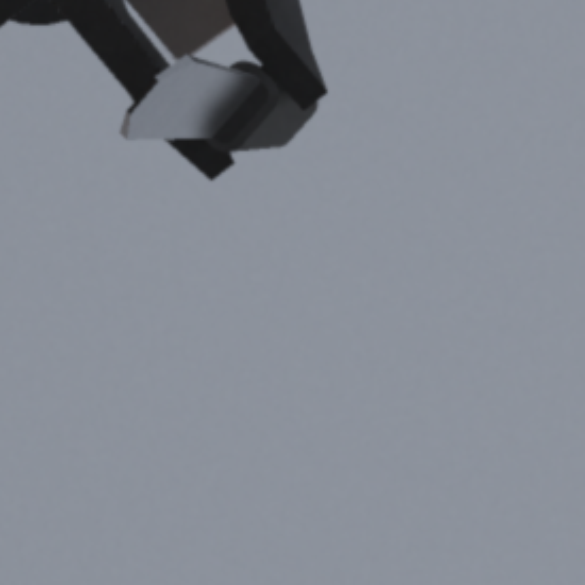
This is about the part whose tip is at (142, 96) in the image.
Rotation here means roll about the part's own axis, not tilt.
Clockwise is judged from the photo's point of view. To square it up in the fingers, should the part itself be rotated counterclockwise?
No
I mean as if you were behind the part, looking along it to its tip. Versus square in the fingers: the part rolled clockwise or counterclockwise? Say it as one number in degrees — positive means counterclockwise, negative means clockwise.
-11
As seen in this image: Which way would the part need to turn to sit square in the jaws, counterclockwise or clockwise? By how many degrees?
11° clockwise
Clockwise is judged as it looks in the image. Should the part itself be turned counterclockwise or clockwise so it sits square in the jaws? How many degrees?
11° clockwise
